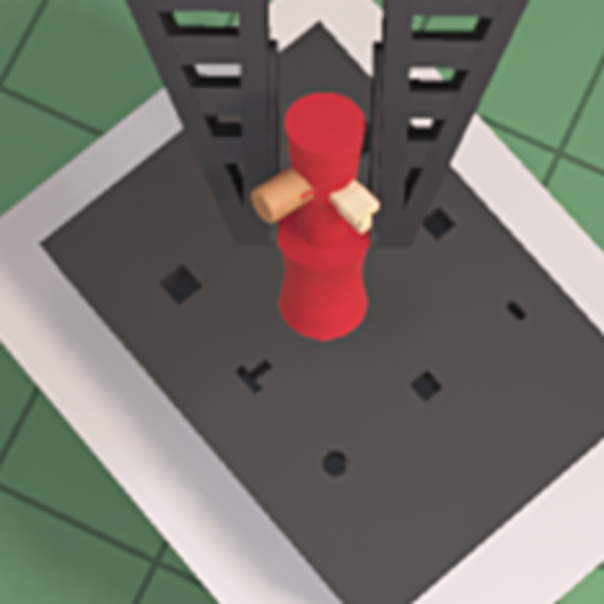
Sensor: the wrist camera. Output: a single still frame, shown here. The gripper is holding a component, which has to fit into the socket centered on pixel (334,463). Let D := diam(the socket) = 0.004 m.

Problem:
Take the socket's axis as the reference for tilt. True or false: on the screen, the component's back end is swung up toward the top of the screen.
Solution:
True
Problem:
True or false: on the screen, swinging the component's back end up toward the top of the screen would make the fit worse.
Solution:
True
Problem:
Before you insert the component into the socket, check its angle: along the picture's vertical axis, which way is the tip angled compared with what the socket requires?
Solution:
Down
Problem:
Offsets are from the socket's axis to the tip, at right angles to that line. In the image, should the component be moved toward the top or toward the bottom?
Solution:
Bottom
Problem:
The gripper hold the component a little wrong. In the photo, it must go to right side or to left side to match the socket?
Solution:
Right side
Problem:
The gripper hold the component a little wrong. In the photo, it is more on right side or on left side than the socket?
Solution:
Left side
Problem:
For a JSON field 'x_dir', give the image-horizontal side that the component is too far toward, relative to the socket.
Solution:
left
